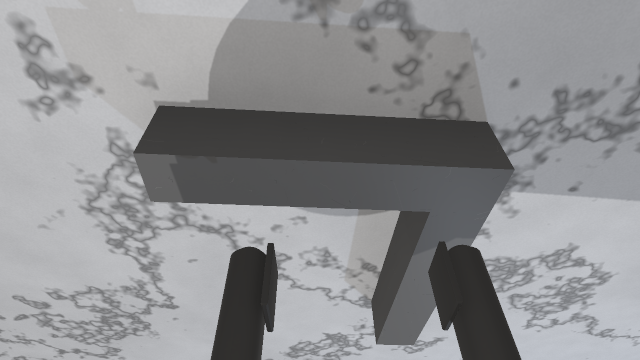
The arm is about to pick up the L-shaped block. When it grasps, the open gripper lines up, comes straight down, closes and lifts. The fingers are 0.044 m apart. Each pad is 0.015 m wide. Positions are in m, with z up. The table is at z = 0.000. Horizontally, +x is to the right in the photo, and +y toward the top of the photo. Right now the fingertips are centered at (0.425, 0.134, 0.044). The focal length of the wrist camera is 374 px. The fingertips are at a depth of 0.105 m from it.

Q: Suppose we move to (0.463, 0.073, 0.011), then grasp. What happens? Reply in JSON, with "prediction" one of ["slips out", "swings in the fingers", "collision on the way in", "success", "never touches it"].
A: {"prediction": "success"}

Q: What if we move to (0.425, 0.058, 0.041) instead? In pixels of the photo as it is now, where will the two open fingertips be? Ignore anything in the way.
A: (291, 353) and (393, 352)

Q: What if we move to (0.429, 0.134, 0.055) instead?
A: (287, 295) and (457, 293)
